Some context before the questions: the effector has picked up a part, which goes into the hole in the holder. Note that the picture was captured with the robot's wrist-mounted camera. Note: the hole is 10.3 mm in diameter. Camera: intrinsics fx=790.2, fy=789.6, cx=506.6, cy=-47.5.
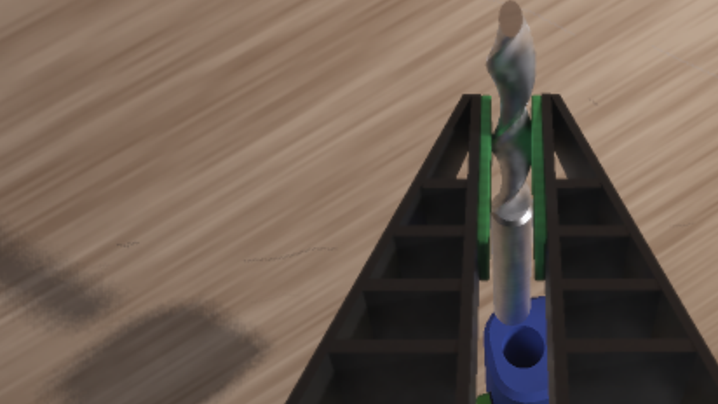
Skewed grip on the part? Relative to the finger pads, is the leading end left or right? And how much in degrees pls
0°
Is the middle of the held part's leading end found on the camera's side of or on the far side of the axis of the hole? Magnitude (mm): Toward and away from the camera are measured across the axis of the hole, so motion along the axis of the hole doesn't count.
far side, 4 mm
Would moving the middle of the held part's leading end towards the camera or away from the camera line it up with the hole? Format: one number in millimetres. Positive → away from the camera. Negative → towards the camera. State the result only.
-4
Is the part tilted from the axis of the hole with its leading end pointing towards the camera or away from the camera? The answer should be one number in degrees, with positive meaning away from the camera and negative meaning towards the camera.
2
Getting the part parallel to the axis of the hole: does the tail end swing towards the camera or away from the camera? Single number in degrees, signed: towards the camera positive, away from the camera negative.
-2
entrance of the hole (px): [523, 346]
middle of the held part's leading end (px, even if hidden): [512, 309]
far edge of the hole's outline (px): [523, 325]
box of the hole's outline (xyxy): [502, 326, 544, 368]
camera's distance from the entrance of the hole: 21.4 cm
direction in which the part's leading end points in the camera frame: [0.01, 0.77, 0.63]
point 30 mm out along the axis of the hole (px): [524, 280]
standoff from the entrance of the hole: 10 mm
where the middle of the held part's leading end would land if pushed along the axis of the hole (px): [512, 330]
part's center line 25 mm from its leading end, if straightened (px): [511, 250]
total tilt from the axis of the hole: 2°
